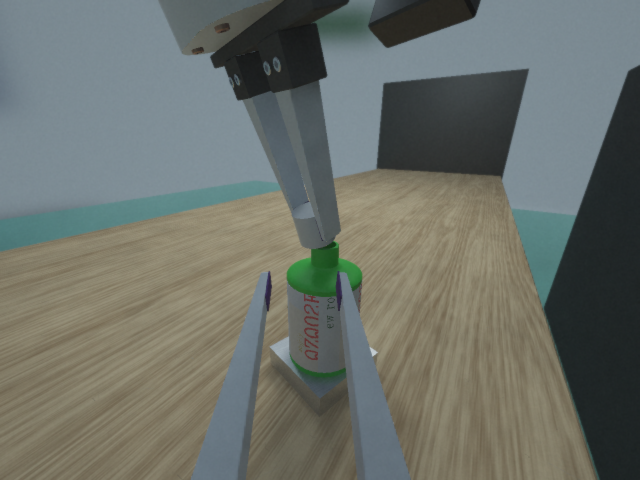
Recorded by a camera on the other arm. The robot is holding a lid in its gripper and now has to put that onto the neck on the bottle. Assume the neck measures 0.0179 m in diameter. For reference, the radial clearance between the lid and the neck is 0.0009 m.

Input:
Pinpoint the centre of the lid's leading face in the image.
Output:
[318, 238]
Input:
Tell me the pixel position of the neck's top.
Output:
[325, 244]
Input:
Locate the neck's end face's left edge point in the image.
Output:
[310, 243]
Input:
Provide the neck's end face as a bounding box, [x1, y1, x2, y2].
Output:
[310, 239, 339, 249]
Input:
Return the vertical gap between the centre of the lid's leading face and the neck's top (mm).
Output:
4.7
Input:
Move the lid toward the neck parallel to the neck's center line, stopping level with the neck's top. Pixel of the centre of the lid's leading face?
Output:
[318, 245]
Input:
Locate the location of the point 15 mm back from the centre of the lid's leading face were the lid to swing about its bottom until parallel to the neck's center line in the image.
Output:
[318, 214]
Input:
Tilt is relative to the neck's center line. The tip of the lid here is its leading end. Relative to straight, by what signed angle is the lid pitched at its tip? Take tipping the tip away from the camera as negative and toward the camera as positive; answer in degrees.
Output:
-11°
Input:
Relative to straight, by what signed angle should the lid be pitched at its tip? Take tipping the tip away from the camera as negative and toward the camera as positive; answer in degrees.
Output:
+11°
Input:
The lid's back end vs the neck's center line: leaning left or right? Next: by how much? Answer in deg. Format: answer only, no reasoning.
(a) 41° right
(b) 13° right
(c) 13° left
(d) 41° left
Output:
c
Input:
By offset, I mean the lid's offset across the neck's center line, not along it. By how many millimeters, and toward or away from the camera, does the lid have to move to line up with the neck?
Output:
3.2 mm away from the camera.
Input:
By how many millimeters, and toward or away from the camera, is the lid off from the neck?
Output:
3.2 mm toward the camera.
